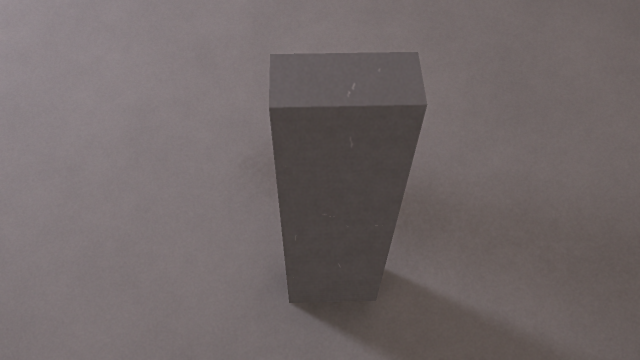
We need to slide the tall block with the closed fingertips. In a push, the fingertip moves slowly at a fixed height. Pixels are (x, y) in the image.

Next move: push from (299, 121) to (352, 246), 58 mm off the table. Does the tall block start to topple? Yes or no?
Yes
